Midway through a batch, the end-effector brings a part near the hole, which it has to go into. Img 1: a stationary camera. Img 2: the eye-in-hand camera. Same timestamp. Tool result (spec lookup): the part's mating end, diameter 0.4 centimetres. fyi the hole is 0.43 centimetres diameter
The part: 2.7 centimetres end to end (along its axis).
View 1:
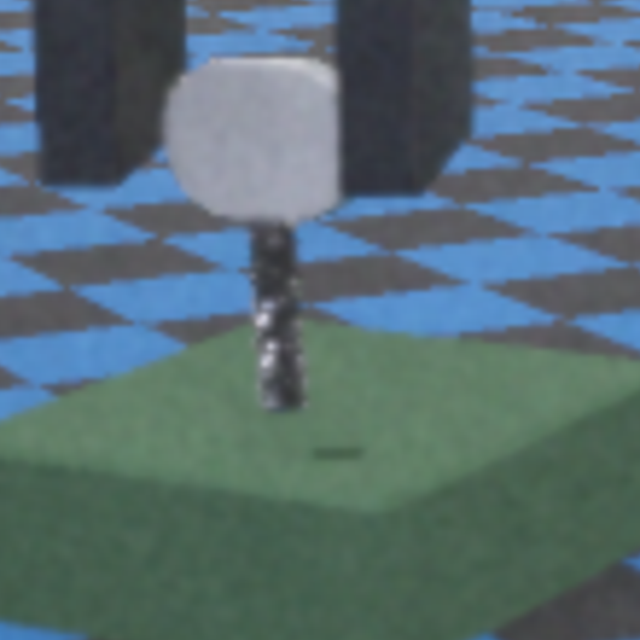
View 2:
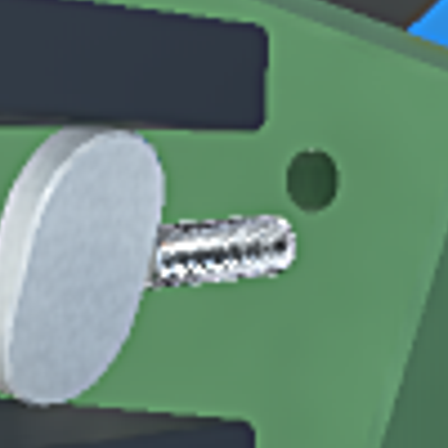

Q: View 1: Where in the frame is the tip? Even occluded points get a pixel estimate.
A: (284, 407)
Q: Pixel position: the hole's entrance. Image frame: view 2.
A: (312, 180)
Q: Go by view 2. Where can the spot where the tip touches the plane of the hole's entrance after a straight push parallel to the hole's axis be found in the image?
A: (300, 244)
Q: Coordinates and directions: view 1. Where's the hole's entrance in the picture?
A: (337, 453)
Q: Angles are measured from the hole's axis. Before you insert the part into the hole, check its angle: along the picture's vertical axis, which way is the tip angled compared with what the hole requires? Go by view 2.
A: Up
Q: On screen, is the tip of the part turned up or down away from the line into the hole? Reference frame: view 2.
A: up
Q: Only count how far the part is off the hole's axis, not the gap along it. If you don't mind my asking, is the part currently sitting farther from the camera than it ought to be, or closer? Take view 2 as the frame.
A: farther
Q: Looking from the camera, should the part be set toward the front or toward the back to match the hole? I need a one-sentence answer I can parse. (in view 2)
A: It should be set toward the front.
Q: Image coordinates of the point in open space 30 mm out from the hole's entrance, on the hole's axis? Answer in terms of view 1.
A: (333, 65)
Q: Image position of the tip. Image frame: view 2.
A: (273, 244)
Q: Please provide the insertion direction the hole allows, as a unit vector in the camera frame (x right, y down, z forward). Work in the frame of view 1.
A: [0.02, 0.98, 0.20]
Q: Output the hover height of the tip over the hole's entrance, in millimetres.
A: 3.3 mm
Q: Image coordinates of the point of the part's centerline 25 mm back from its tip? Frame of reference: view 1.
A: (262, 85)
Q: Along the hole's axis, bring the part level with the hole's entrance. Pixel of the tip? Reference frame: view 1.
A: (284, 448)
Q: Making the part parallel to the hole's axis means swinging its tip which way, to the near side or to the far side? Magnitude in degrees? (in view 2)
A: 0°
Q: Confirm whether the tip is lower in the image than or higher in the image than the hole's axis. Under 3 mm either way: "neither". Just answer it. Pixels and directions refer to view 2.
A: Lower
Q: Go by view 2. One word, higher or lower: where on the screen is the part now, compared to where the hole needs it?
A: lower
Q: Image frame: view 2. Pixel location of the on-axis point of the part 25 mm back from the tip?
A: (27, 269)
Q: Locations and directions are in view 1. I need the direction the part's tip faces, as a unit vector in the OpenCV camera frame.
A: [0.07, 0.98, 0.19]
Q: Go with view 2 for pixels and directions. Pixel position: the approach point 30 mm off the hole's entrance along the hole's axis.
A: (20, 171)
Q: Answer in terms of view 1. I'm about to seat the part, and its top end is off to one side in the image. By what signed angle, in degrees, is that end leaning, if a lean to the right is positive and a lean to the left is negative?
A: -3°
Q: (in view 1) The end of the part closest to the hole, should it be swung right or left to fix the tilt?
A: It should be swung left.
